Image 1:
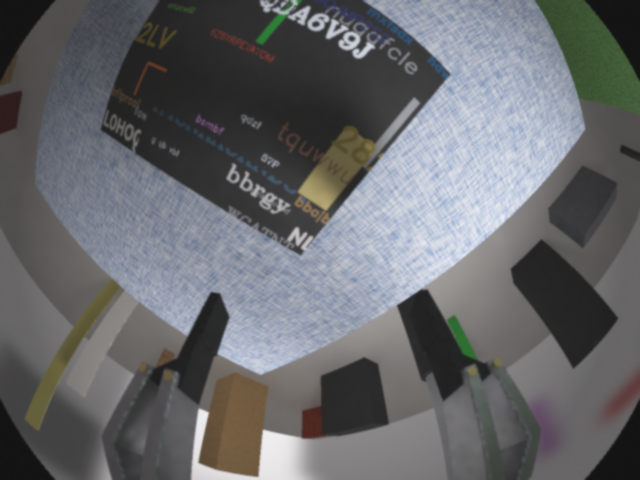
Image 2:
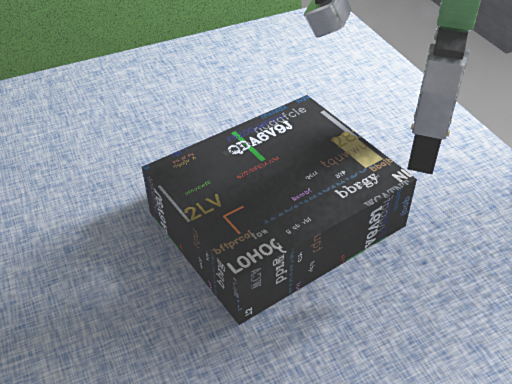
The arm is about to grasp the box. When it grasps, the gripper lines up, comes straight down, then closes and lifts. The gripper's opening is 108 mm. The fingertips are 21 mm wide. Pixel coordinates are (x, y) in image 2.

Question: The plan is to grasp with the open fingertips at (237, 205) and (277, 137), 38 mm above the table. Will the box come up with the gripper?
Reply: No.
